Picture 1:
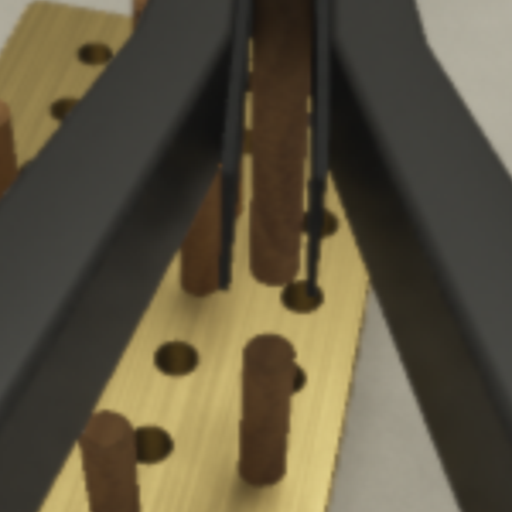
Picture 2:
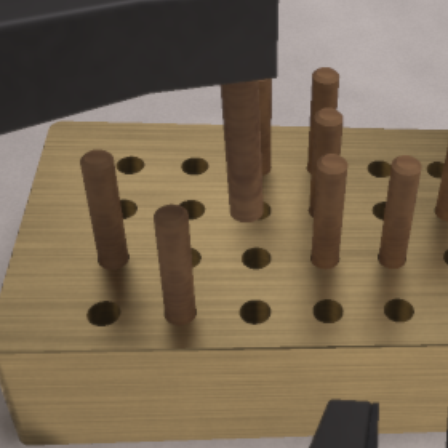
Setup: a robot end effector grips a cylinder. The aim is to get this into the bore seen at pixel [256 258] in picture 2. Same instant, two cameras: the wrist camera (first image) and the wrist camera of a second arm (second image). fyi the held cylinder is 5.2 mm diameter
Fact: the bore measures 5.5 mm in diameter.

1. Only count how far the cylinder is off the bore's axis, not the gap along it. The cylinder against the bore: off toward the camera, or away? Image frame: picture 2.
toward the camera
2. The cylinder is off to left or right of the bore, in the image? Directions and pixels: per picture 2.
Left
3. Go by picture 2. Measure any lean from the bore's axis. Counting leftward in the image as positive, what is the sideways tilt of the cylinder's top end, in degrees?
1.8°
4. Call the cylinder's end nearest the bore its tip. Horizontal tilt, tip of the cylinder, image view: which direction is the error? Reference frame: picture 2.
Right
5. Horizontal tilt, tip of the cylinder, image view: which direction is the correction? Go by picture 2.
Left
